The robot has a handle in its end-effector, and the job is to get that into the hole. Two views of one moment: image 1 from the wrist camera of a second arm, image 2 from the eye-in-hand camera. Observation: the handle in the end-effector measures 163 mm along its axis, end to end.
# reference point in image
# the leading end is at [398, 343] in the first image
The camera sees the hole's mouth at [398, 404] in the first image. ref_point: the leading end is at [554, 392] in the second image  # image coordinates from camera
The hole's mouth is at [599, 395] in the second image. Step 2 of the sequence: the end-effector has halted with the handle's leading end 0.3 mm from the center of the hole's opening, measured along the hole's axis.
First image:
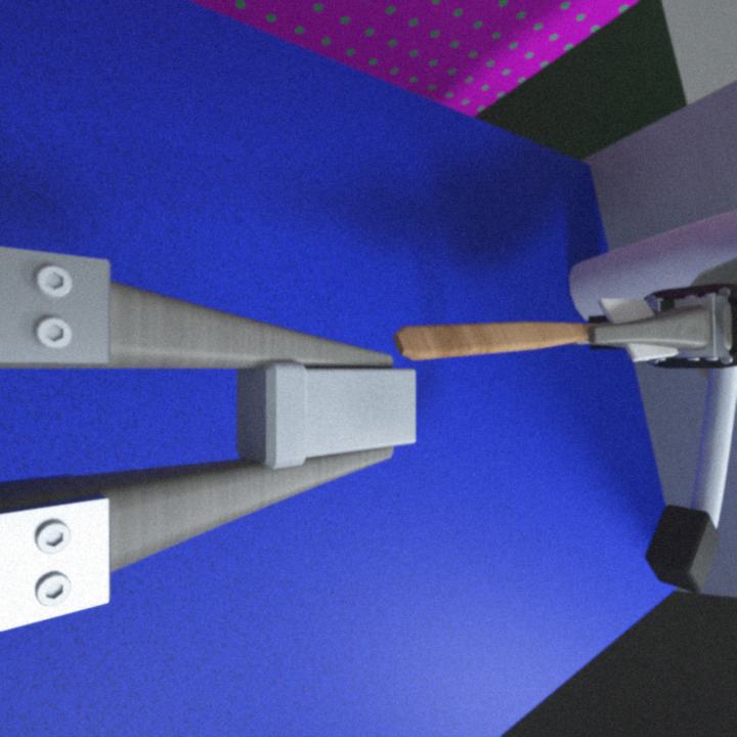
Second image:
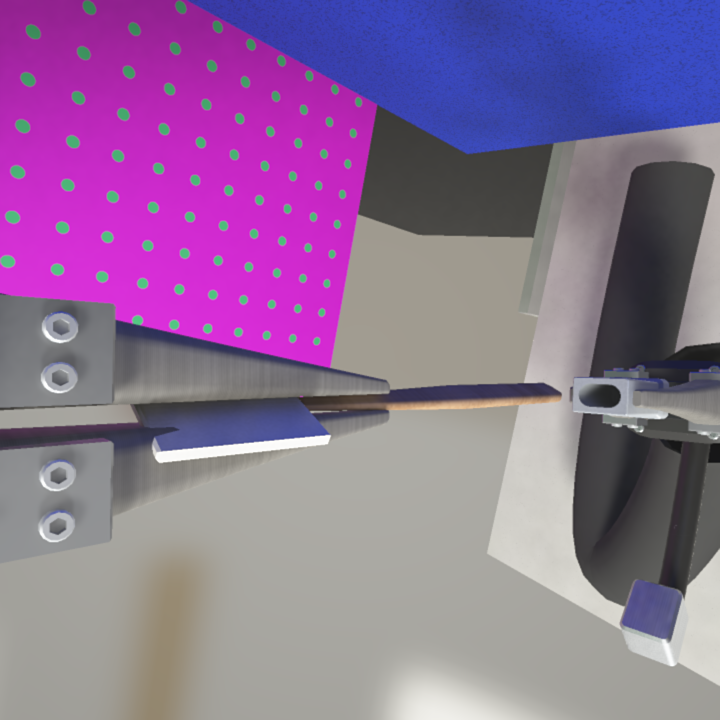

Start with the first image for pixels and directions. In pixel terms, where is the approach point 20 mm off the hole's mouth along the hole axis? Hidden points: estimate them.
[445, 401]
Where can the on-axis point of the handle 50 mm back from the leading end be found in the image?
[508, 336]
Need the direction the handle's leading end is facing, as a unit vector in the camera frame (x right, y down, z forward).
[-0.79, 0.08, -0.61]
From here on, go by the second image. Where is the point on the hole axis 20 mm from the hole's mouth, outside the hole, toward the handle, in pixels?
[577, 394]
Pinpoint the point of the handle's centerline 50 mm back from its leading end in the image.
[478, 395]
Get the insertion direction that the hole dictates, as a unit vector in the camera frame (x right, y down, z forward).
[0.71, 0.07, 0.70]
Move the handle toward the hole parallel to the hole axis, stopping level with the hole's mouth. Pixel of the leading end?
[555, 392]
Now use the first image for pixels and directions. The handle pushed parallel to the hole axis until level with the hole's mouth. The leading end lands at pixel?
[397, 343]
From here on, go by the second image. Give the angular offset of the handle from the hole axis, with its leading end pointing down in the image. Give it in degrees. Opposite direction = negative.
-3
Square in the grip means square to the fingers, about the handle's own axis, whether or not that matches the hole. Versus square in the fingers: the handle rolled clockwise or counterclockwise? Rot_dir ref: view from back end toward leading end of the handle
clockwise
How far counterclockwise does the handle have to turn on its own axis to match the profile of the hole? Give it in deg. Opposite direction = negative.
29
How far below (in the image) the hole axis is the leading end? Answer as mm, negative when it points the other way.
-0.4
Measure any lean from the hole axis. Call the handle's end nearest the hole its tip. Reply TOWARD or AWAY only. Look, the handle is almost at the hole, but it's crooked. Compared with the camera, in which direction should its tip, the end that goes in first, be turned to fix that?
AWAY
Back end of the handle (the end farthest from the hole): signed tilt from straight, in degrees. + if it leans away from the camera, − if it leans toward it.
4°
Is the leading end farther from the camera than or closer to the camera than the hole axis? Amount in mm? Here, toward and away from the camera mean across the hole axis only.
farther, 17.3 mm
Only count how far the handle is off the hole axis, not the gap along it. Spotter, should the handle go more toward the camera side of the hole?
Yes
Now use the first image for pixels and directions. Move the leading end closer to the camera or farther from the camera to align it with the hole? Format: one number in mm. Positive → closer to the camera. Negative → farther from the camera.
0.2
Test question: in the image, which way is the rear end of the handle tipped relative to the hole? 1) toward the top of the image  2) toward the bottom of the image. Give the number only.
1
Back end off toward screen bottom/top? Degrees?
Toward screen top, 4°
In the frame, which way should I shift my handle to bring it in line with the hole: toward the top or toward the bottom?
bottom
